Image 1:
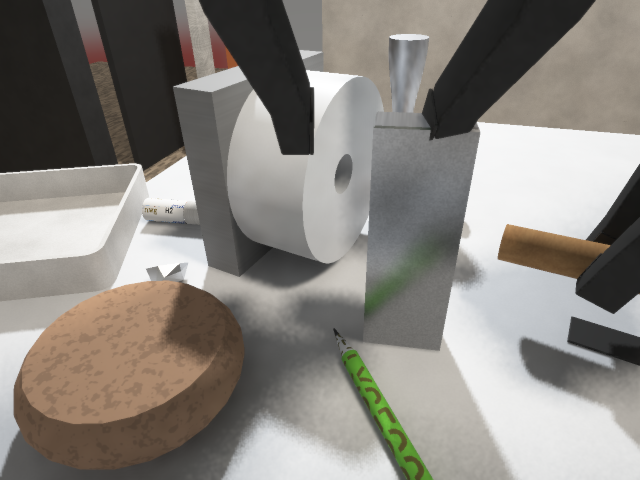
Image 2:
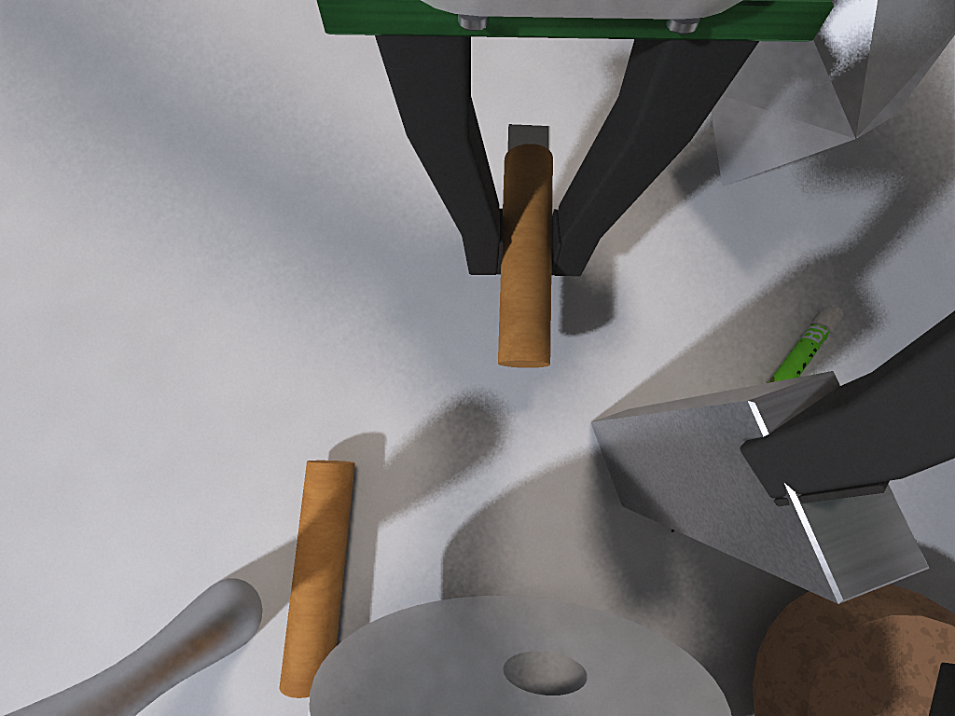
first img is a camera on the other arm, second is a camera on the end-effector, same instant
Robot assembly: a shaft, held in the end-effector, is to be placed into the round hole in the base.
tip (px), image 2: (523, 364)
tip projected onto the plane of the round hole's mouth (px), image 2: (526, 637)
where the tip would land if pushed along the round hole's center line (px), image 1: (345, 203)
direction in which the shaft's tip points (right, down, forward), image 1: [-0.86, -0.24, 0.45]
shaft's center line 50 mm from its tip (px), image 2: (527, 213)
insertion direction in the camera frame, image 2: [-0.01, 0.98, -0.18]
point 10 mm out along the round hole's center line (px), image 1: (362, 178)
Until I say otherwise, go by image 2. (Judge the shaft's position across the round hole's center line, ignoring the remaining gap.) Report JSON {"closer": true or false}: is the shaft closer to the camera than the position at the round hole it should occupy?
{"closer": false}
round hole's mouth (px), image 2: (544, 671)
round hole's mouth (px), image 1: (343, 174)
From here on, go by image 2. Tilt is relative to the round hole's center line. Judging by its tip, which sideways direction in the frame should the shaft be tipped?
Right
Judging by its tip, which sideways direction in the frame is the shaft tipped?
Left
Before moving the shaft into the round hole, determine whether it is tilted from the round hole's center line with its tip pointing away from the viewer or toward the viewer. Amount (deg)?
away, 1.6°
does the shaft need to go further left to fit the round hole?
no
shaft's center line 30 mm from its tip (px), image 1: (579, 259)
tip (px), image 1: (502, 241)
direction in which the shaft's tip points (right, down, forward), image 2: [-0.04, 0.99, -0.15]
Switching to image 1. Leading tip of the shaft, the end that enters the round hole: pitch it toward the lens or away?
Toward the lens
